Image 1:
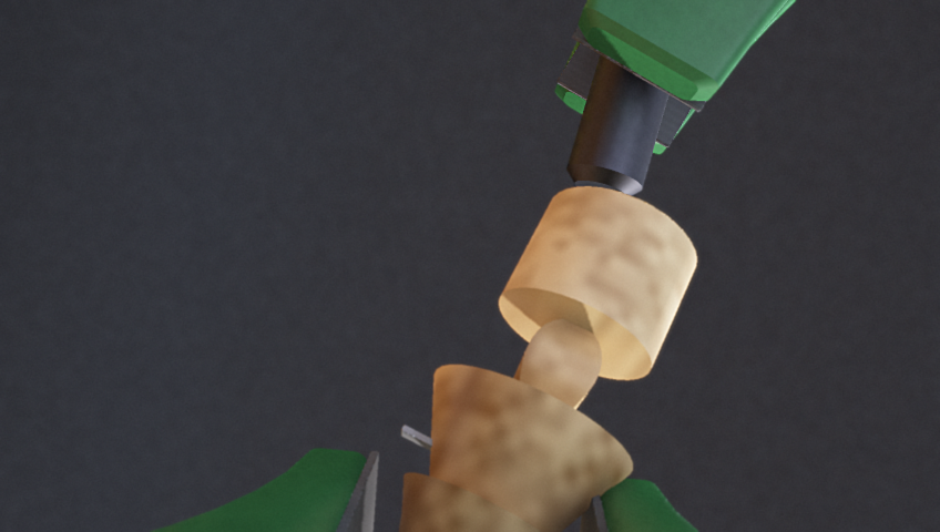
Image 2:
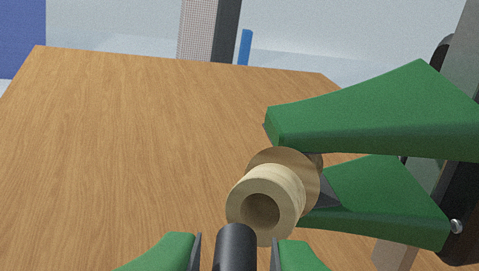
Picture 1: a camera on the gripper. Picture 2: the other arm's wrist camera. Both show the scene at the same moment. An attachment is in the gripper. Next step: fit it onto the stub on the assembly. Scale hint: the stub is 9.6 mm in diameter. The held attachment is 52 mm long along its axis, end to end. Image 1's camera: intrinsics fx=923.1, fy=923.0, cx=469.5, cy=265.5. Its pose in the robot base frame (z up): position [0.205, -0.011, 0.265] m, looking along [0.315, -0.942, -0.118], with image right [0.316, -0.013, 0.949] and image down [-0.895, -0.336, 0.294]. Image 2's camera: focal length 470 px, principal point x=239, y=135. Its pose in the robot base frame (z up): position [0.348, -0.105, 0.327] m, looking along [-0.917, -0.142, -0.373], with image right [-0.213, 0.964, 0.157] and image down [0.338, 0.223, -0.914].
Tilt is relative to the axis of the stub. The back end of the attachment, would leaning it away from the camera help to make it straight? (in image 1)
Yes
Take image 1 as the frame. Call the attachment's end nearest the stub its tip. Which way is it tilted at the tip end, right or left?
right
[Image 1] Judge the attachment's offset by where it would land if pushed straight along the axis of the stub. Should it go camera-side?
No.
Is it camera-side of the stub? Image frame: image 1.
Yes.
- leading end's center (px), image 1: x=621, y=235
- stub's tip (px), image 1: x=600, y=190
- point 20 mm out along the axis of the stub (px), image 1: x=555, y=345
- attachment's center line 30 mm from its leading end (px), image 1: x=511, y=463
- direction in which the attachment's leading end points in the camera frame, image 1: [0.45, -0.80, 0.39]
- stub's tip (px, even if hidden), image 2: x=236, y=236
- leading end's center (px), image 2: x=259, y=212
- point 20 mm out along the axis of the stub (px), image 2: x=239, y=193
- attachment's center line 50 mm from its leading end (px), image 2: x=295, y=164
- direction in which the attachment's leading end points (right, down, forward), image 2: [-0.29, 0.18, -0.94]
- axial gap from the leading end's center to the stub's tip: 5.8 mm
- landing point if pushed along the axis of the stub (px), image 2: x=259, y=226
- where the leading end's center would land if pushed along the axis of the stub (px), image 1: x=634, y=188
